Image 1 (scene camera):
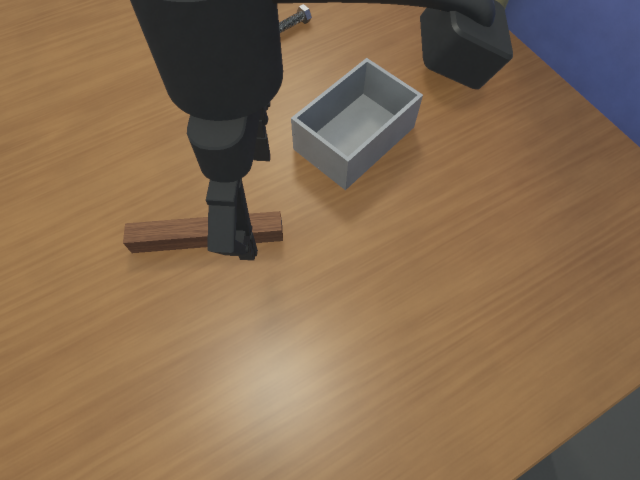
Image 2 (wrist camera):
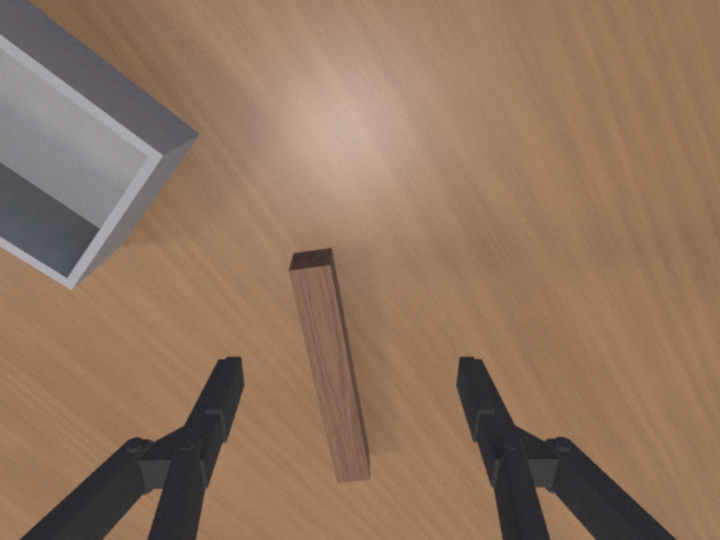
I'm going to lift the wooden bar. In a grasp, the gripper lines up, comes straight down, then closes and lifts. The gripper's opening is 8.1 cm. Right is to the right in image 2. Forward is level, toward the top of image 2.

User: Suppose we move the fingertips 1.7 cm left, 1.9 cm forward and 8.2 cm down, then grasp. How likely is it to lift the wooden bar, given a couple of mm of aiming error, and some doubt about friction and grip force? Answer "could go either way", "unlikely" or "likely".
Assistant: could go either way
